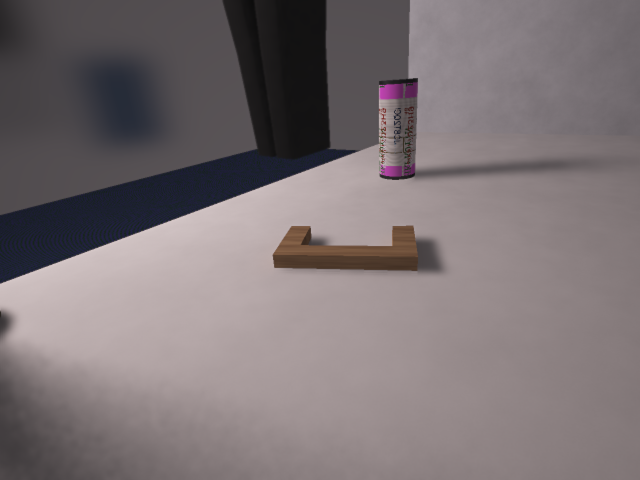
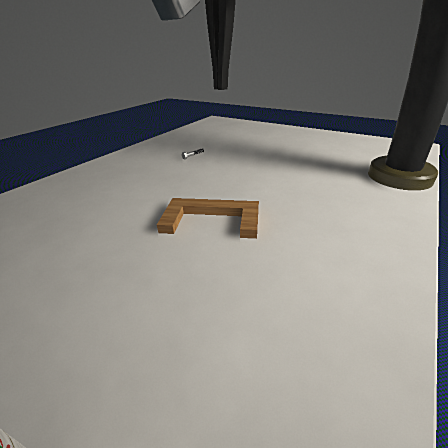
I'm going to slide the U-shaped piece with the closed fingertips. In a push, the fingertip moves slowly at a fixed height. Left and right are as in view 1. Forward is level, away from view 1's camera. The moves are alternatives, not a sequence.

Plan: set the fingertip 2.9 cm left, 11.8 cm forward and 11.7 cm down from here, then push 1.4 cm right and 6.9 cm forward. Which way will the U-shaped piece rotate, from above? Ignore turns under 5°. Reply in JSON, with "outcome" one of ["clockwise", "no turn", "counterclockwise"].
{"outcome": "clockwise"}

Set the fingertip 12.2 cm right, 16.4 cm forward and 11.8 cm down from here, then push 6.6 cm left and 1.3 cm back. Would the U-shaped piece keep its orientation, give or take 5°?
No.

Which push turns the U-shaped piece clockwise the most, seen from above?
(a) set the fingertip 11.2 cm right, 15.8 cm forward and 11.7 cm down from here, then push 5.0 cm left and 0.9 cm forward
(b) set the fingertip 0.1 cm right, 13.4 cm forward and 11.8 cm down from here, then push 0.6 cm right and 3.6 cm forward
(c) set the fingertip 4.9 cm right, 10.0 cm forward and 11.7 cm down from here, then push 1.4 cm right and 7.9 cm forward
(b)

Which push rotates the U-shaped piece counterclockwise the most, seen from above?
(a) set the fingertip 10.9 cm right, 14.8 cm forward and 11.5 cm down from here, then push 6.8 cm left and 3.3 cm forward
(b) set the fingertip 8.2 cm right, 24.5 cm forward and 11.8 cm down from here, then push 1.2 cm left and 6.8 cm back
(a)
